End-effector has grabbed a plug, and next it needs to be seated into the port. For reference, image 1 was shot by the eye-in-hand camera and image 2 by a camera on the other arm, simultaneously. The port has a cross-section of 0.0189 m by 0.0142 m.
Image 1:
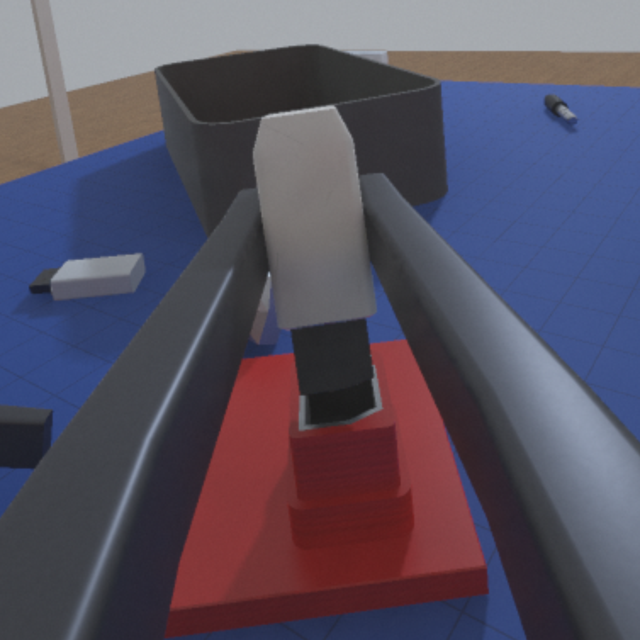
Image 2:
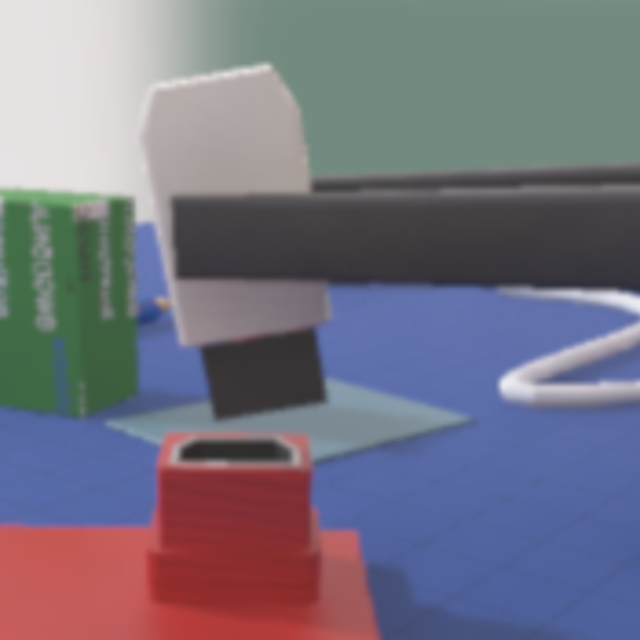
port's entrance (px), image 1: x=339, y=390
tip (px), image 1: x=336, y=369
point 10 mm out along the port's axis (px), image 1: x=334, y=347
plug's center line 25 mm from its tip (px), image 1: x=318, y=244
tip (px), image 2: x=271, y=400
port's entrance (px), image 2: x=236, y=450
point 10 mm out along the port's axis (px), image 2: x=236, y=392
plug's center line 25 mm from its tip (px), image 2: x=243, y=250
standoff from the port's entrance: 9 mm
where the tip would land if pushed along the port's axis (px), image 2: x=270, y=450
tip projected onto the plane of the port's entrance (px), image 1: x=341, y=409
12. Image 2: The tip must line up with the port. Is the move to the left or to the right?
left
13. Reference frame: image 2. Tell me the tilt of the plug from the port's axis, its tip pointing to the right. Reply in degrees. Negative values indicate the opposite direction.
11
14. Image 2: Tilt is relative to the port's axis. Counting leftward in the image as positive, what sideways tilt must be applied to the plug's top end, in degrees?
-11°
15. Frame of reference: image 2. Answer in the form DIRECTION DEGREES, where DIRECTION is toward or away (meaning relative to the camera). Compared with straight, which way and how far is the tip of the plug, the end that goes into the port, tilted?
away 2
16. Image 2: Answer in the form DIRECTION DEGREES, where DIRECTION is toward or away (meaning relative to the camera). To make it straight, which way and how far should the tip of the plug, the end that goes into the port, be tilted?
toward 2
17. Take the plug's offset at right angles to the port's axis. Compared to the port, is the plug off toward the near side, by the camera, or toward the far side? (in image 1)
Toward the near side, 6 mm.
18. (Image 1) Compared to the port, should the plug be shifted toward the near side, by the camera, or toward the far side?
Toward the far side, 6 mm.
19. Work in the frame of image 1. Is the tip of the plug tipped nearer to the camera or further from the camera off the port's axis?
nearer
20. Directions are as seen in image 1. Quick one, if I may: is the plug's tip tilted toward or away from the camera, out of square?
Toward
